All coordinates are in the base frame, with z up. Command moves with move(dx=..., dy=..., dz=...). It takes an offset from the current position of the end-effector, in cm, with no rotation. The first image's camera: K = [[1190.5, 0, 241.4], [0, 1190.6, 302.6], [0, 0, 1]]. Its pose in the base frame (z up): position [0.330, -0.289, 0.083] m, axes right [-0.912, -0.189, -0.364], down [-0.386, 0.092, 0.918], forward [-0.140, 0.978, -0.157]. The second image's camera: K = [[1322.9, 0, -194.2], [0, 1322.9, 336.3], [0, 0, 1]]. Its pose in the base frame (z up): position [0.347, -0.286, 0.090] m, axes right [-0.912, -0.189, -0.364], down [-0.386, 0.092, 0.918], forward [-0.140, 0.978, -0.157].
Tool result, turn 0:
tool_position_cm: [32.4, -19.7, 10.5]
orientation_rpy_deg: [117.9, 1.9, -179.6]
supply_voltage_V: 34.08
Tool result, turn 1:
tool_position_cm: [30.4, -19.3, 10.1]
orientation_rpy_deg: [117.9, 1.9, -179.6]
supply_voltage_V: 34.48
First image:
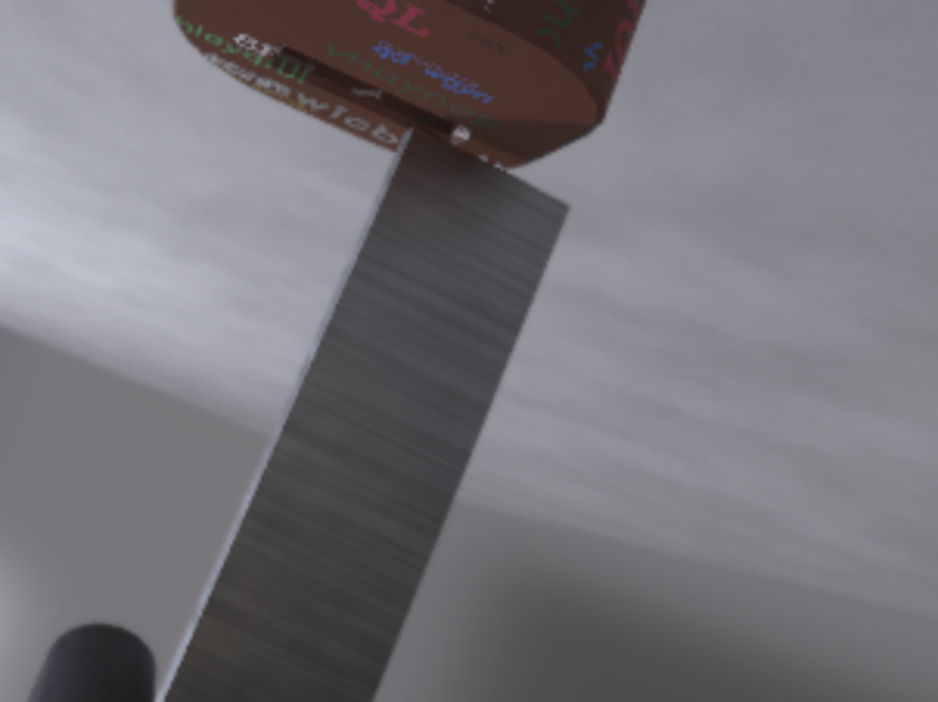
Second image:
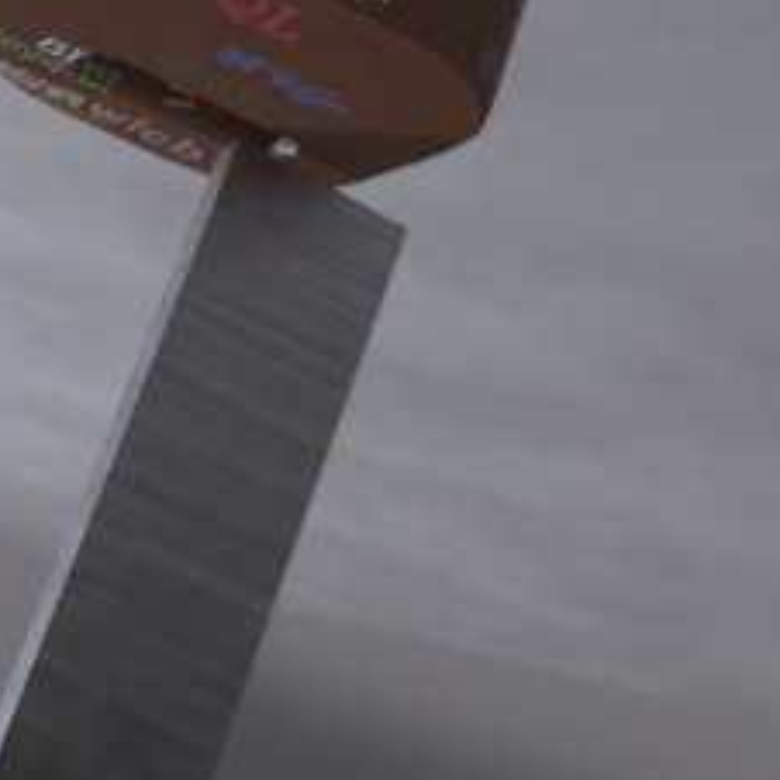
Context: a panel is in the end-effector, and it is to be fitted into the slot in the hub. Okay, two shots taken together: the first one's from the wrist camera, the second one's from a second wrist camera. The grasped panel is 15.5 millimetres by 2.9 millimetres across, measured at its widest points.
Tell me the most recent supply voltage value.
34.48 V

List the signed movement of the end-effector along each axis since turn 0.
[-2.0, 0.4, -0.4]

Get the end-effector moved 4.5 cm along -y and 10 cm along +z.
move(dx=0.0, dy=-4.5, dz=10.0)

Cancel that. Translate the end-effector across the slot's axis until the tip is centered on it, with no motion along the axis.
move(dx=1.2, dy=0.0, dz=0.0)
